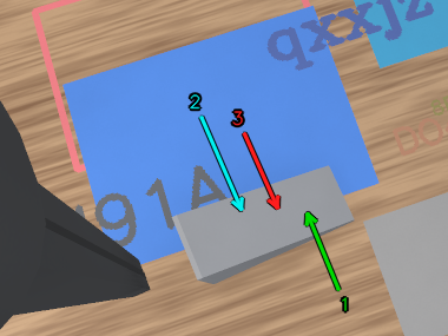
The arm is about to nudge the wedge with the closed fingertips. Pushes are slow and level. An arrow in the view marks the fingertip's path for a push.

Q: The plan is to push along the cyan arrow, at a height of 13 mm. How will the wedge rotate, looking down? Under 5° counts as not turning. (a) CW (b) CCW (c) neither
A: c
